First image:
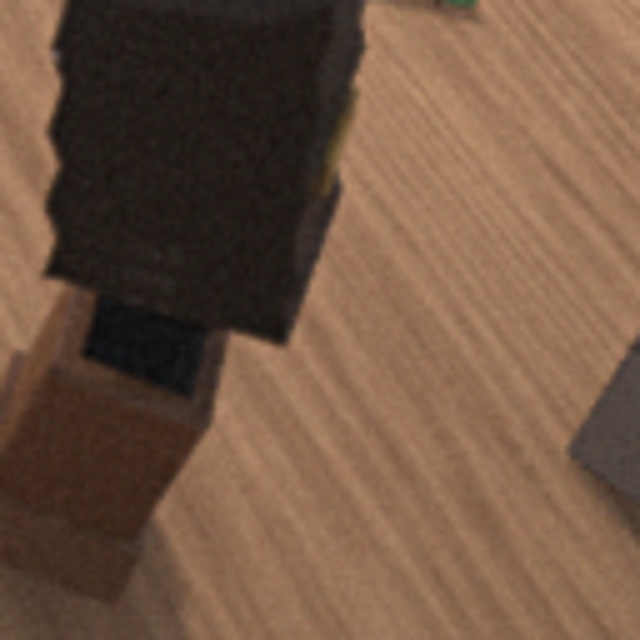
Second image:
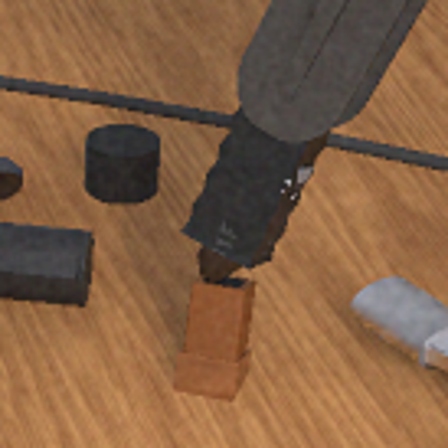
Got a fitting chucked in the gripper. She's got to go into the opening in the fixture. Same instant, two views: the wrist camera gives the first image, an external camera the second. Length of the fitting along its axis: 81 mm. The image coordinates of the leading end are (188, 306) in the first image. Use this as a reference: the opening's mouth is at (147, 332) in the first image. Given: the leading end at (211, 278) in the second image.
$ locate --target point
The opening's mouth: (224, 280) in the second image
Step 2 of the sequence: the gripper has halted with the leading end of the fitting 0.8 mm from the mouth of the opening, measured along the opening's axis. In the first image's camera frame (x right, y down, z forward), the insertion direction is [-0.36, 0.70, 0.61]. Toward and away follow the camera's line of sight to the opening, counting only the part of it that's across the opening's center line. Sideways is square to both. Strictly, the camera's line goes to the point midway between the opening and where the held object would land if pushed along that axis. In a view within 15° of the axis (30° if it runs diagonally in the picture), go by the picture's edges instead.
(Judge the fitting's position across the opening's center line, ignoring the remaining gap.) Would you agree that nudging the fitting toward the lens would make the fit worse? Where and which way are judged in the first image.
No

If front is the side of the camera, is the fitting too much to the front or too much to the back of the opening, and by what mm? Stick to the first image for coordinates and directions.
Too much to the back, 3.3 mm.

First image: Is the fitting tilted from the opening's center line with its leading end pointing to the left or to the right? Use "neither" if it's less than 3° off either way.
Right

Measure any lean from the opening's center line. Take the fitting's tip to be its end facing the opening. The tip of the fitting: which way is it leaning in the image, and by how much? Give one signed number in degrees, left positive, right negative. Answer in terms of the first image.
-16°

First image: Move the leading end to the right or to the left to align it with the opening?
Left

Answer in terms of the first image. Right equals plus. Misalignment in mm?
1.5 mm

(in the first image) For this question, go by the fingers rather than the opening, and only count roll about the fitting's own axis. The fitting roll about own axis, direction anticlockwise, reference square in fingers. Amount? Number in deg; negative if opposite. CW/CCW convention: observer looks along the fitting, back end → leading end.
-2

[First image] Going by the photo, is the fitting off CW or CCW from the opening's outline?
It's off 8° CW.
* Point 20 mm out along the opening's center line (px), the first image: (255, 153)
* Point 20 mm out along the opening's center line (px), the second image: (236, 188)
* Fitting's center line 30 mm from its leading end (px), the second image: (270, 151)
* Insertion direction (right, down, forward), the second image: [-0.09, 0.96, 0.27]
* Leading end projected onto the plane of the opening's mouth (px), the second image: (211, 281)
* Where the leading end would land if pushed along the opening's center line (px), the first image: (184, 312)
